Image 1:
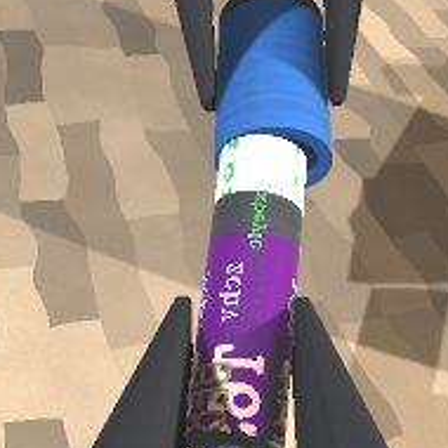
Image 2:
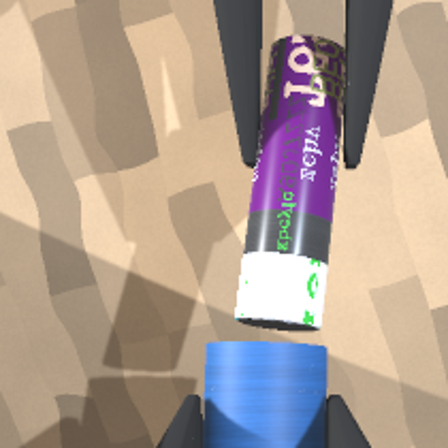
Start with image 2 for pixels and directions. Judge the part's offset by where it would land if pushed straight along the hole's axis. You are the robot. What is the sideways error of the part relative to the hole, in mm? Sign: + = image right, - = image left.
+1.7 mm
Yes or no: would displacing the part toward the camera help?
No
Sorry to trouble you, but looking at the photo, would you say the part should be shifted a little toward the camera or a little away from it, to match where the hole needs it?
away
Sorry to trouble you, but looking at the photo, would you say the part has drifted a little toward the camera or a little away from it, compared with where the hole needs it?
toward
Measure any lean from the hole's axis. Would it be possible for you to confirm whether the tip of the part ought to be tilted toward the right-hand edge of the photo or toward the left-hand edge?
It ought to be tilted toward the right-hand edge.
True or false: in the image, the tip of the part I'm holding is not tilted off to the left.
False
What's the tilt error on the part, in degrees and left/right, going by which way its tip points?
5° left
